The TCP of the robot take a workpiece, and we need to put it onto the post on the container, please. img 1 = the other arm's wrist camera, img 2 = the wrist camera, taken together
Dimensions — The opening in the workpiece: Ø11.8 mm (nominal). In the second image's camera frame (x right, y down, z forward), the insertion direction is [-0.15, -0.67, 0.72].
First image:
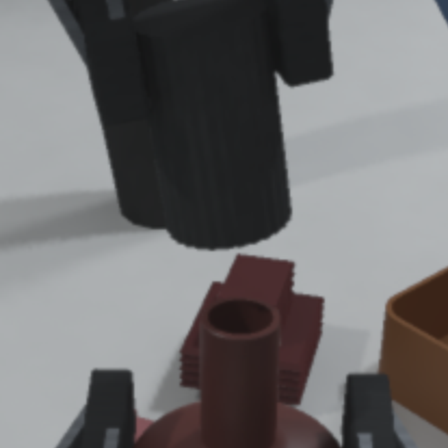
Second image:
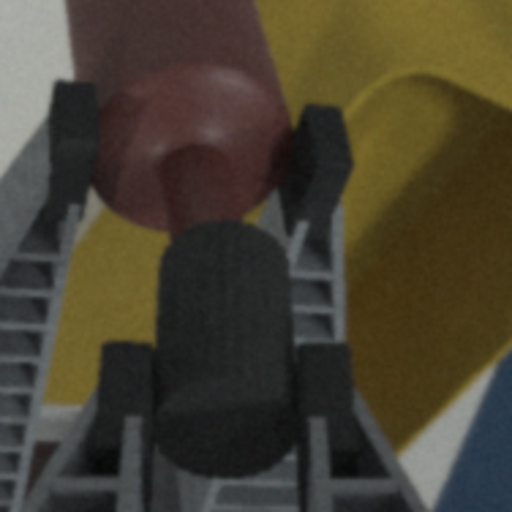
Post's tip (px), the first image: [240, 316]
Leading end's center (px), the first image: [229, 220]
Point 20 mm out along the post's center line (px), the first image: [242, 170]
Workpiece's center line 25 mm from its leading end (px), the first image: [200, 26]
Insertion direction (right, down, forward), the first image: [0.00, 0.84, 0.54]
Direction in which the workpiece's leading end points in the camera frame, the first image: [0.14, 0.84, 0.53]
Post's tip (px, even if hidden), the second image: [213, 261]
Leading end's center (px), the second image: [224, 270]
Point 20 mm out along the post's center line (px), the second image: [236, 372]
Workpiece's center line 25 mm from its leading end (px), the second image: [225, 420]
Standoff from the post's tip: 10 mm
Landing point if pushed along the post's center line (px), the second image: [212, 218]
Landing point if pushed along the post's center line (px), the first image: [228, 287]
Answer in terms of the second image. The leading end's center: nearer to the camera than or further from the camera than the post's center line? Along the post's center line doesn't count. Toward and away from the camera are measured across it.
Nearer
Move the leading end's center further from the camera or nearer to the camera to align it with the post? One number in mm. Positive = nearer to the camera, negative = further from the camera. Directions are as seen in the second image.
-7
